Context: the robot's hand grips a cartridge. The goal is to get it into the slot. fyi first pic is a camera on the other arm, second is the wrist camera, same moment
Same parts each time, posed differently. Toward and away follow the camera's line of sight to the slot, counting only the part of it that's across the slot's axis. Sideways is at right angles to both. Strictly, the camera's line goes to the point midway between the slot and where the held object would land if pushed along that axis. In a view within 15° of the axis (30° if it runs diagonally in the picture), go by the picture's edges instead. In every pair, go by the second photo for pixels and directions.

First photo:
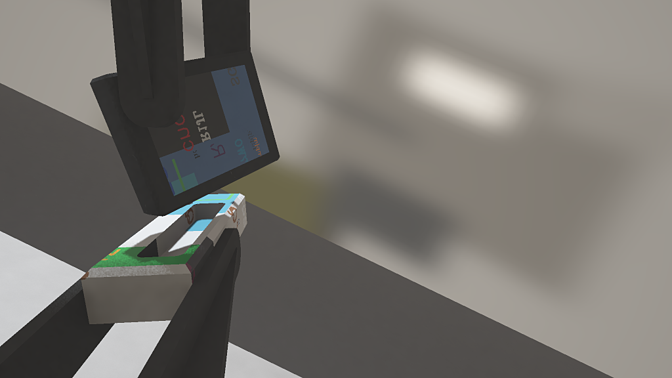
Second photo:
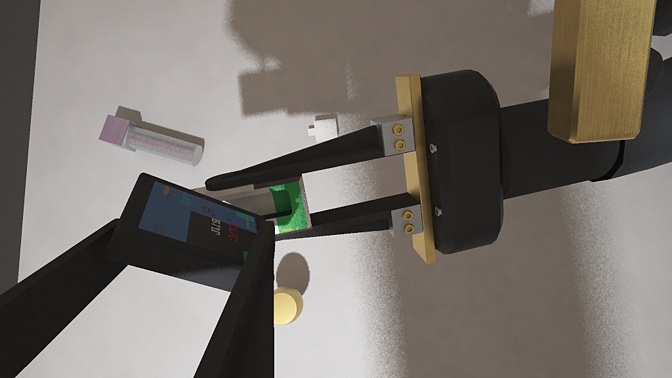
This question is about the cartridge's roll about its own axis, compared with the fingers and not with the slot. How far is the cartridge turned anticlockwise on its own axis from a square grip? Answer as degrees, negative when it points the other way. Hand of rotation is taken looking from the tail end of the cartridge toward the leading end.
-30.2
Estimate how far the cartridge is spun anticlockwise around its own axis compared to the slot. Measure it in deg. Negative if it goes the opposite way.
-39.0
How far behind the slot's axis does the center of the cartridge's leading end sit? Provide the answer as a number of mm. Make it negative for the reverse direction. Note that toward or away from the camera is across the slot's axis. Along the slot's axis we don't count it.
-2.8
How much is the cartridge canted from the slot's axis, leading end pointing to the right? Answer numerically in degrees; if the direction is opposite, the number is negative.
-11.2
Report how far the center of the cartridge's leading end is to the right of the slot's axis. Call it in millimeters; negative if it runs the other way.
-13.2
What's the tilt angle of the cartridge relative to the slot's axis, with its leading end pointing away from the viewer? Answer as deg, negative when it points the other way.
-6.1
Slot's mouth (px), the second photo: (231, 213)
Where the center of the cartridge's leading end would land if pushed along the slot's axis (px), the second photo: (208, 197)

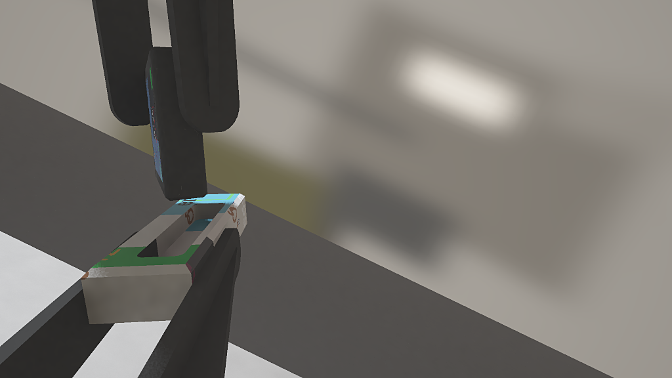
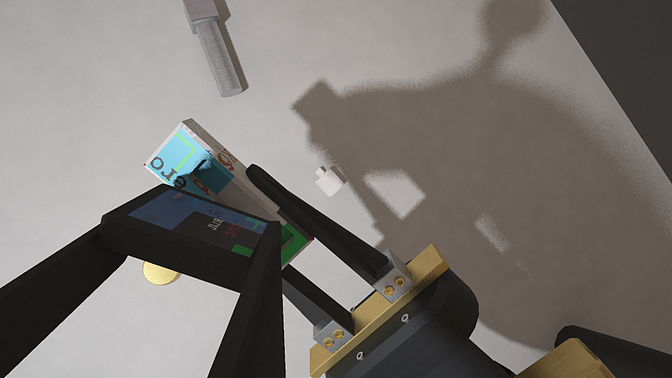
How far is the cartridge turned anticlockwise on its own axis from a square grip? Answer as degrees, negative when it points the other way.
-19.2
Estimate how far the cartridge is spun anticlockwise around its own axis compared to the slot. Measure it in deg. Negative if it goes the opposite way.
24.4
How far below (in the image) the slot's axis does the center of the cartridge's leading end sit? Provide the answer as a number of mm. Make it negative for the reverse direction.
-1.2
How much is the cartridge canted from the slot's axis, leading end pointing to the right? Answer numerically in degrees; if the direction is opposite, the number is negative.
2.4
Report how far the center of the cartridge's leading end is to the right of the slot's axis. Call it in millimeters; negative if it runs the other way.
-8.1
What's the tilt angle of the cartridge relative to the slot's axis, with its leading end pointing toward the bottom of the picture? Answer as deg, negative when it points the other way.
2.0
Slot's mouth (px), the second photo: (243, 208)
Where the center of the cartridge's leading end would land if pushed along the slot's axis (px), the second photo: (226, 205)

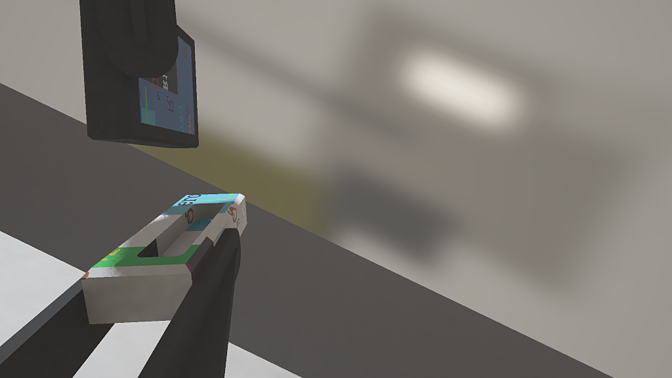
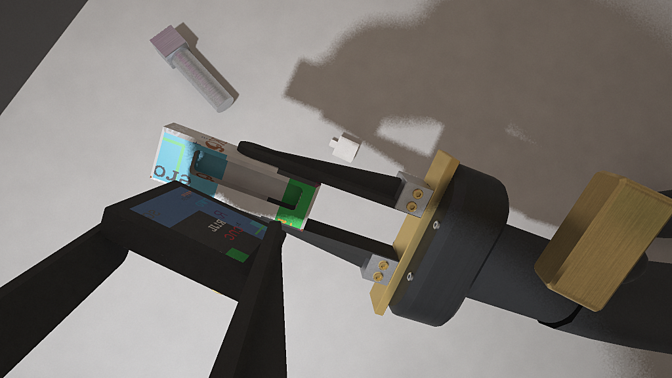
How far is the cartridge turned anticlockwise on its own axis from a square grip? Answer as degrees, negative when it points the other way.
-22.3
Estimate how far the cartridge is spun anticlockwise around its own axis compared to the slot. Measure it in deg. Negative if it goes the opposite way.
-1.9
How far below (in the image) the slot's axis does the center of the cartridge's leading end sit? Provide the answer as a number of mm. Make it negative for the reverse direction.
8.2
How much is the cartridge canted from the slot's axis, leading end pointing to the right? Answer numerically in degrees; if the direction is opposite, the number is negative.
9.0
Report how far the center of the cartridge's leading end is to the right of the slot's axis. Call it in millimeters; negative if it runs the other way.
-3.6
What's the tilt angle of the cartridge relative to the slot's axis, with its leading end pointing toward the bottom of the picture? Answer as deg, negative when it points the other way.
4.0
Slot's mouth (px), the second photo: (246, 180)
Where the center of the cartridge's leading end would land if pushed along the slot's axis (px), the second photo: (240, 195)

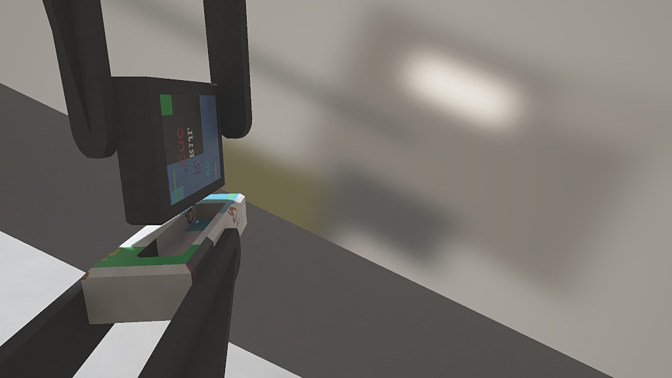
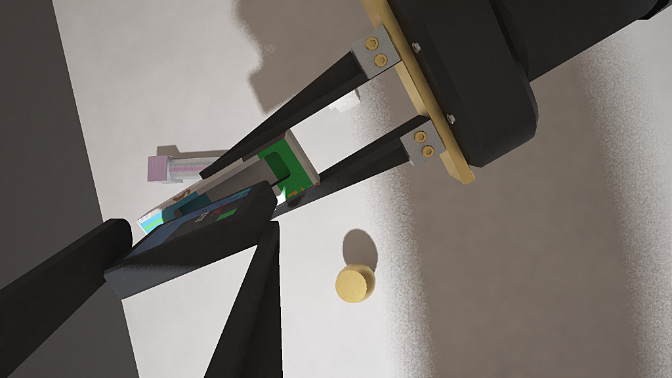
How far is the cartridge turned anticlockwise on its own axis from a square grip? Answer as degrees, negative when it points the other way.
24.5
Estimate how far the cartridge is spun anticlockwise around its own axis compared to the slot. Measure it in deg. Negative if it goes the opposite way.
-7.1
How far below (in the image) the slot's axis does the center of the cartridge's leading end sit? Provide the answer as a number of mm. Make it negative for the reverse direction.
7.9
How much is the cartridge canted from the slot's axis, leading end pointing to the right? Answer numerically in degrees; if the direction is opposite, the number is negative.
0.6
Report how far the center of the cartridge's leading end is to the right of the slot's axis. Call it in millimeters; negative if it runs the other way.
-5.6
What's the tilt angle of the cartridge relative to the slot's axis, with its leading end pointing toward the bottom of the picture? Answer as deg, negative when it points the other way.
1.0
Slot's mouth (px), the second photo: (231, 193)
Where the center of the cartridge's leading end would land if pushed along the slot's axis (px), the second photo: (220, 209)

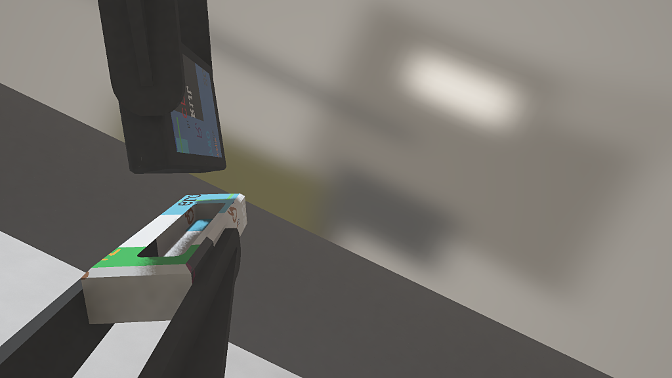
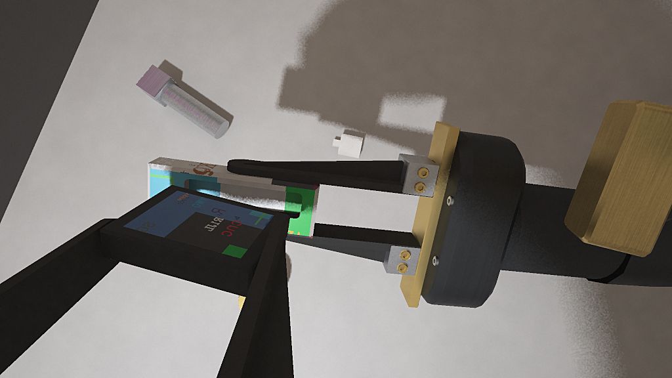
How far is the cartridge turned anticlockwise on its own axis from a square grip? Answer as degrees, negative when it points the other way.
-9.1
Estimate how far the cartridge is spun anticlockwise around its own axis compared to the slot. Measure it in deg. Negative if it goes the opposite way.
-2.7
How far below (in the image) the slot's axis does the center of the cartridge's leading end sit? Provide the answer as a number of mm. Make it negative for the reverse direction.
-1.0
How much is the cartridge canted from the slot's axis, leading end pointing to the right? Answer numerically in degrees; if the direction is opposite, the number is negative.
11.9
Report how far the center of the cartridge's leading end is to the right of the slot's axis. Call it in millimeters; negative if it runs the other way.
-2.3
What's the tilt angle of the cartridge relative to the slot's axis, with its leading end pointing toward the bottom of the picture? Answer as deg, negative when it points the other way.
-4.6
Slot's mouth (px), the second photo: (243, 199)
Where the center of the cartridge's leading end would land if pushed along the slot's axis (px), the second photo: (238, 197)
